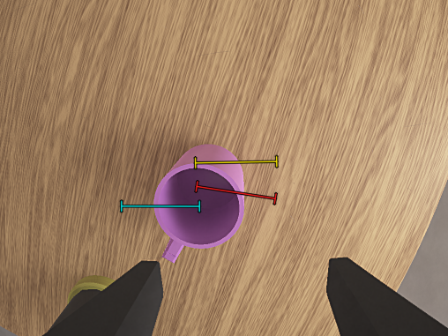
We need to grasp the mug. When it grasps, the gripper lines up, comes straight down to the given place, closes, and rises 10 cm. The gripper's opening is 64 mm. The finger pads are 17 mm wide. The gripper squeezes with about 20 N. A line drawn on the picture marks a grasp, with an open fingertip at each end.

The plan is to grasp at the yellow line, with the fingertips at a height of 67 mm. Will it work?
No
